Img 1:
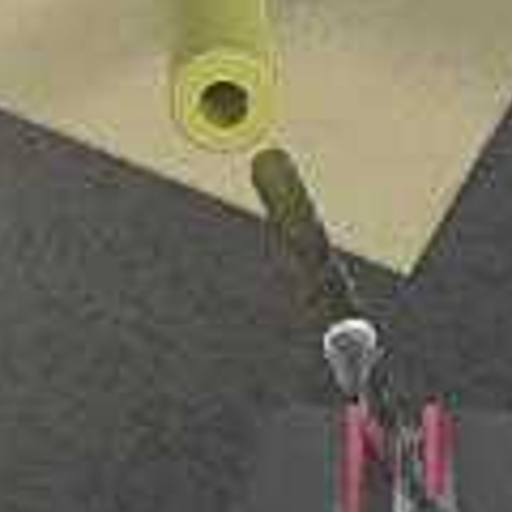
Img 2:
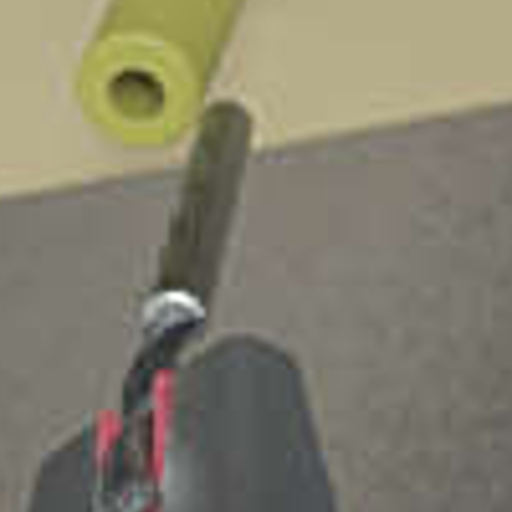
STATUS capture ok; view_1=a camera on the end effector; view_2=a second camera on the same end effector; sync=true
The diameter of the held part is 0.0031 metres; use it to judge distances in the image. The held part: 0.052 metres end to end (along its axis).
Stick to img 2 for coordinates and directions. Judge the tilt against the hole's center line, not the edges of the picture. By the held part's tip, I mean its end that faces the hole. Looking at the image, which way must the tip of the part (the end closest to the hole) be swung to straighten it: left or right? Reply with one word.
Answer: right

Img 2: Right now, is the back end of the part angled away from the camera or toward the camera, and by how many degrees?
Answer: Toward the camera, 7.5 degrees

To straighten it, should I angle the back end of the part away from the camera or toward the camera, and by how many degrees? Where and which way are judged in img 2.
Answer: Away from the camera, 7.5 degrees

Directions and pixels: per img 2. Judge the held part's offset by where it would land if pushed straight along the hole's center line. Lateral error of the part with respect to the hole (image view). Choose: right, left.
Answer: Right
